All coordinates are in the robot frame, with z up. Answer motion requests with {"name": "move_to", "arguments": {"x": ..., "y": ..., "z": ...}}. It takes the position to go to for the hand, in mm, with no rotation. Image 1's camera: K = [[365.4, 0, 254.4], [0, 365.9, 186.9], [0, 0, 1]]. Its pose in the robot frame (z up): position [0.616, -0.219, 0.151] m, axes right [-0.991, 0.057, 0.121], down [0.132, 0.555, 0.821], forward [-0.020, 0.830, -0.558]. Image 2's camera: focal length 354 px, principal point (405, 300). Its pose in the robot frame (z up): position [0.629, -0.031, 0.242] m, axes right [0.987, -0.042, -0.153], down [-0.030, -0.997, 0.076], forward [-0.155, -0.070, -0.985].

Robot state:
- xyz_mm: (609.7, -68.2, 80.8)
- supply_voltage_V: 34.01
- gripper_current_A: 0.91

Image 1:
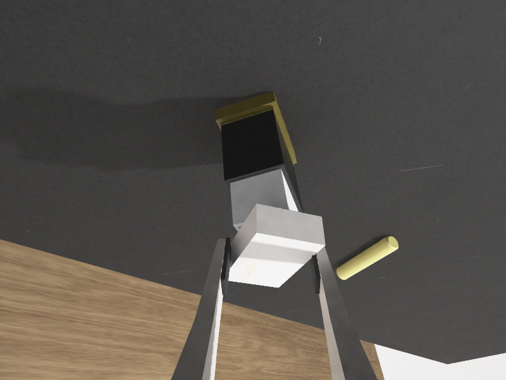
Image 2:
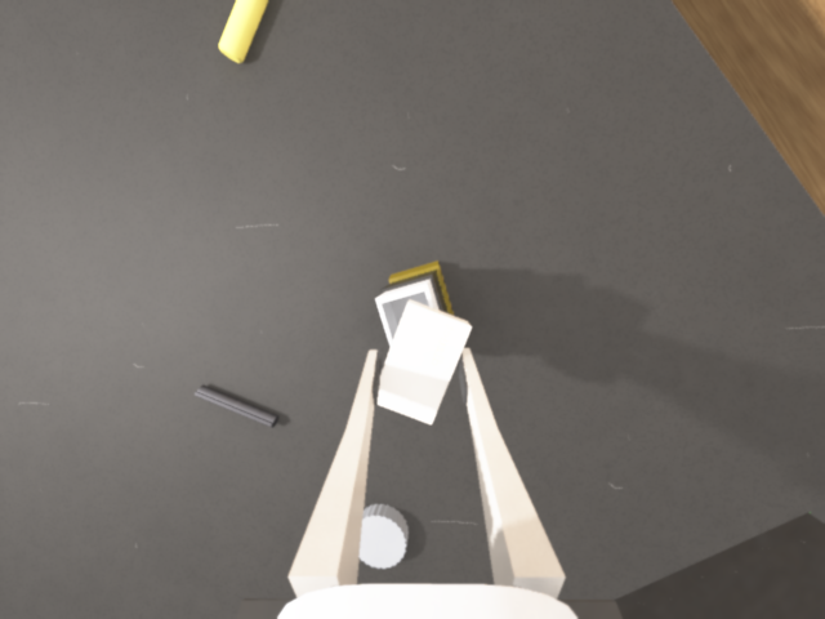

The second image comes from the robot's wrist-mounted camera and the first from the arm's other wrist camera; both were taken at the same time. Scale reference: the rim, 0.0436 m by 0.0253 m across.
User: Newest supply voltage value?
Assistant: 34.01 V
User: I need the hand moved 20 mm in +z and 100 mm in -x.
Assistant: {"name": "move_to", "arguments": {"x": 509.7, "y": -68.2, "z": 100.8}}
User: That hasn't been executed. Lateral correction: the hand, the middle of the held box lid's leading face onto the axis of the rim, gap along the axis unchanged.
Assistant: {"name": "move_to", "arguments": {"x": 607.1, "y": -58.7, "z": 81.6}}
